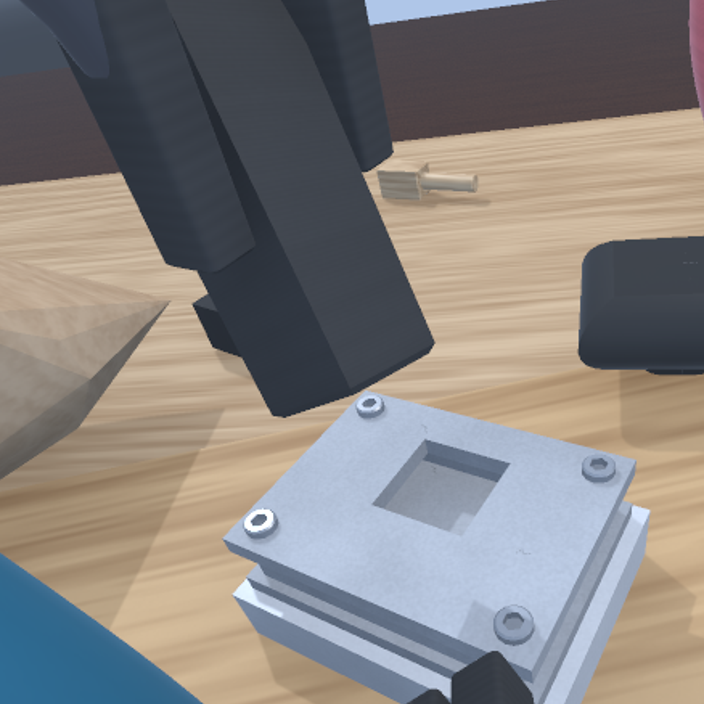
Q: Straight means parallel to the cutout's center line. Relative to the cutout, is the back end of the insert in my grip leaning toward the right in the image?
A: No
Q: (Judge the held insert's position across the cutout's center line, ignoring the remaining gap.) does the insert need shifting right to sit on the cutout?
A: yes
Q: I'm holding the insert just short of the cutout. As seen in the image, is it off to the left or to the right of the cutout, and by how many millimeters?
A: To the left, 9.5 mm
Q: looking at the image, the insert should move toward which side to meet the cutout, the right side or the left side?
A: the right side
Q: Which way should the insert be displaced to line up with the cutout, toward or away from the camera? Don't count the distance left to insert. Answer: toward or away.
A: away
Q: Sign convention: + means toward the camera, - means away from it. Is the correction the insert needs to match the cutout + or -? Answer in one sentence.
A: The correction is -.
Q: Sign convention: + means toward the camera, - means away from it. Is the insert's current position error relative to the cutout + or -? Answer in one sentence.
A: The error is +.
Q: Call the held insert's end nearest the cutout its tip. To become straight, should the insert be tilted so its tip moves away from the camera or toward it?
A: It should be tilted so its tip moves away from the camera.
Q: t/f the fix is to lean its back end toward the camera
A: true
